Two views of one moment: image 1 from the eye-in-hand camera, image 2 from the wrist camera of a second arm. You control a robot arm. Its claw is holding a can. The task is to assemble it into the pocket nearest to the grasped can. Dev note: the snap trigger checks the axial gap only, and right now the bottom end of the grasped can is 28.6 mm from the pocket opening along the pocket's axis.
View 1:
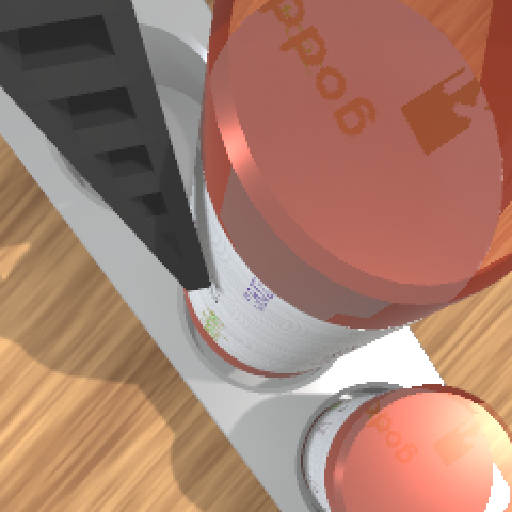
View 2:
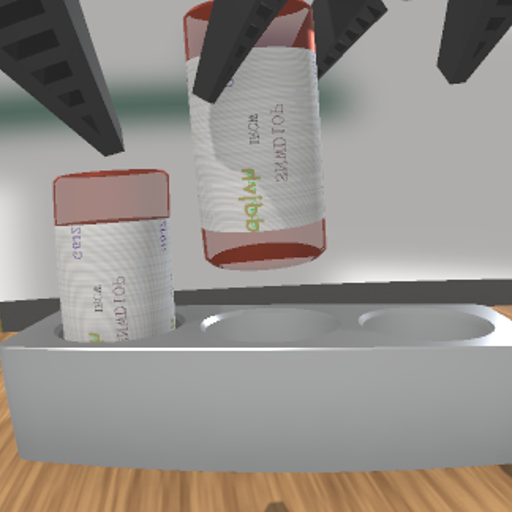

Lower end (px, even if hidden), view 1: (272,290)
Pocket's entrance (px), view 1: (267,304)
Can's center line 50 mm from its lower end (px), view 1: (315,231)
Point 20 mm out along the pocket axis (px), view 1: (269,291)
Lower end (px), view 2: (265,255)
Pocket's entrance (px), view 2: (270,322)
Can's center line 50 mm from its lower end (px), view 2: (256,133)
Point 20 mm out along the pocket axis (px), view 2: (269,275)
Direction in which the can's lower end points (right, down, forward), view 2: [0.06, 0.92, 0.38]
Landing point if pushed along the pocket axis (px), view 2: (267,322)
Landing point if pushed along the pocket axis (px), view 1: (269,309)
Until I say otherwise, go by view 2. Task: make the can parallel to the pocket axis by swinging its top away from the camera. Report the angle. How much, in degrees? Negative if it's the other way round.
8
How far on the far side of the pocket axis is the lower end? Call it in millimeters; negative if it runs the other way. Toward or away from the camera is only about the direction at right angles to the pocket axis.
0.6
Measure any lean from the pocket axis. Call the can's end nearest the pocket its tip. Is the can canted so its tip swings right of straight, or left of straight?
Right
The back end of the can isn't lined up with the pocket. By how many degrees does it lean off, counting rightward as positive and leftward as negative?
-4°
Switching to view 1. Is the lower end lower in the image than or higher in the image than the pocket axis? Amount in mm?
Lower, 1.6 mm
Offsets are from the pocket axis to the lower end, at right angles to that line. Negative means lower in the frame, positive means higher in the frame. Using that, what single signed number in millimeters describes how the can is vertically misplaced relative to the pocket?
-1.6 mm
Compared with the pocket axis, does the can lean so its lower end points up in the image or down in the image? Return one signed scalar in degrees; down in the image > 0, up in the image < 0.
2
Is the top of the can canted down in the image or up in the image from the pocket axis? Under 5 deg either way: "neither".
neither
